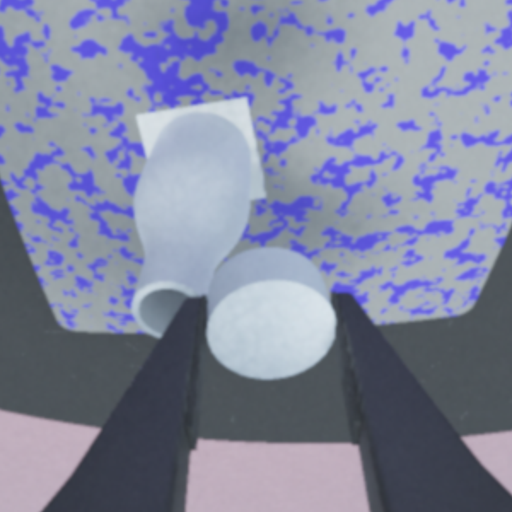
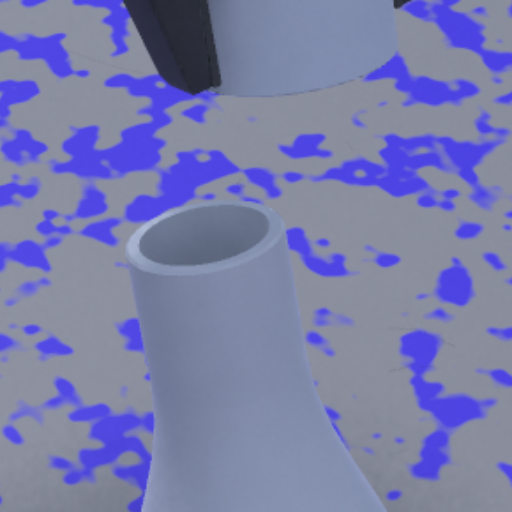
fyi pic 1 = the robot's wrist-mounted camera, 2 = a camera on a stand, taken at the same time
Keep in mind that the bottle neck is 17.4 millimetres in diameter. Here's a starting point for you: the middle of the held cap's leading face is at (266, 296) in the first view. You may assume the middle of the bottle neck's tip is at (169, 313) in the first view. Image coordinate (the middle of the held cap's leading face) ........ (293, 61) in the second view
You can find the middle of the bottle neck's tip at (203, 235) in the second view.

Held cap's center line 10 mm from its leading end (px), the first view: (271, 327)
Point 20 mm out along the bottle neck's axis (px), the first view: (157, 376)
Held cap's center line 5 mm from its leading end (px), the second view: (287, 19)
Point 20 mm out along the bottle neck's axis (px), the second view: (173, 66)
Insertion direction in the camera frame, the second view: [0.23, 0.85, 0.47]
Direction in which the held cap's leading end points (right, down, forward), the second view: [0.20, 0.89, 0.41]
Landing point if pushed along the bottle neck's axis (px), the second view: (305, 134)
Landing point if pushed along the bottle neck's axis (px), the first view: (266, 270)
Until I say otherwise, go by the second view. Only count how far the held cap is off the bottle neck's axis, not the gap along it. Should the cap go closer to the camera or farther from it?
Closer
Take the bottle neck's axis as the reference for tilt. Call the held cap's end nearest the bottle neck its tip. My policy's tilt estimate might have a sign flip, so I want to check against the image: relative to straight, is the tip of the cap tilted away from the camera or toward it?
The tip is tilted toward the camera.
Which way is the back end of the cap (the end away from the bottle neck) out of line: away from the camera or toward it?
Away from the camera
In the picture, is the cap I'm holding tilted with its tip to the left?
Yes
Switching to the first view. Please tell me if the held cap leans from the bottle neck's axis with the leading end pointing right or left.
Left
